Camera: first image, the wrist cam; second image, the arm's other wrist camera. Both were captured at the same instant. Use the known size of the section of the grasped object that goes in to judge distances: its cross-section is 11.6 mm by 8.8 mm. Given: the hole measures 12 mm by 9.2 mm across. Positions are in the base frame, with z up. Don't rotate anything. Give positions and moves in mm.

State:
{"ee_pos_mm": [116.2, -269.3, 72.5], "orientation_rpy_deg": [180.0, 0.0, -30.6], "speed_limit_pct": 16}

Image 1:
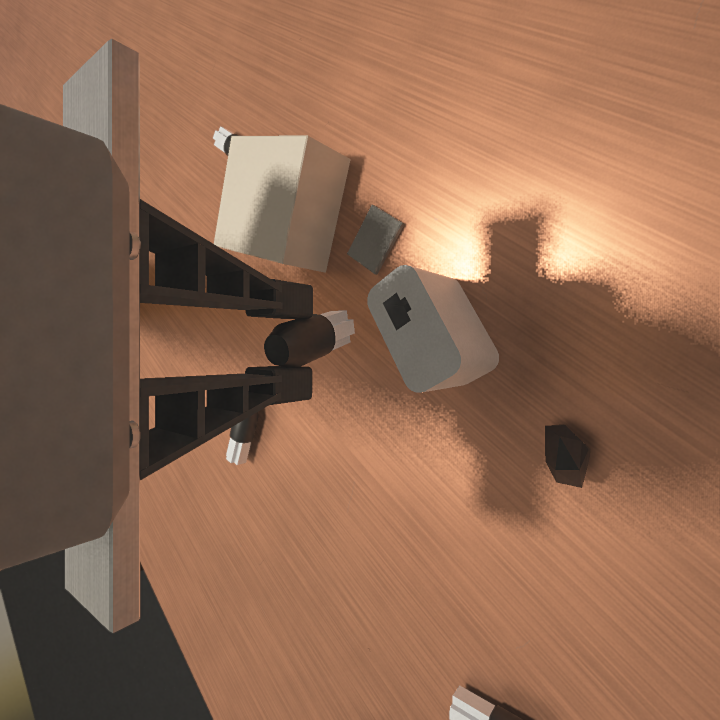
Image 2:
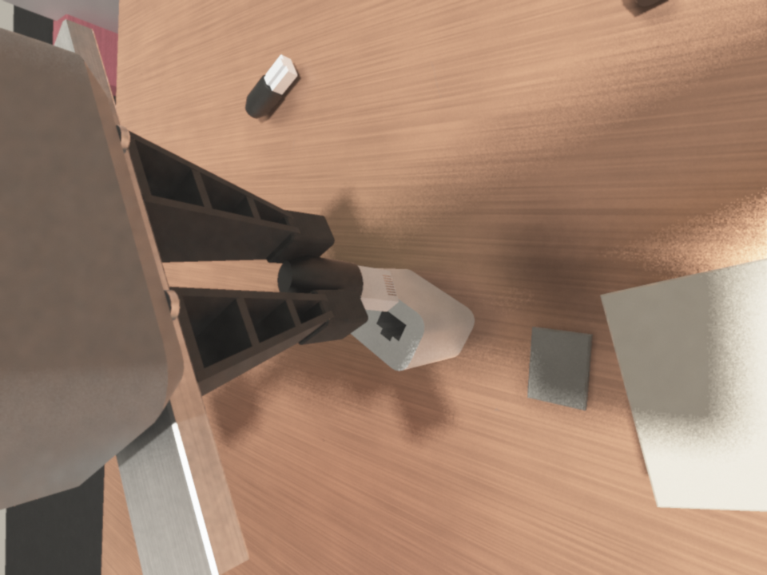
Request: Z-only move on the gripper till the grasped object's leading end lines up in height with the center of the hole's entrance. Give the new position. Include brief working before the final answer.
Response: Now at [116.2, -269.3, 72.5]
Move by [0.0, 0.0, -13.7]
x: 116.2 + 0.0 = 116.2
y: -269.3 + 0.0 = -269.3
z: 72.5 - 13.7 = 58.8
=> [116.2, -269.3, 58.8]
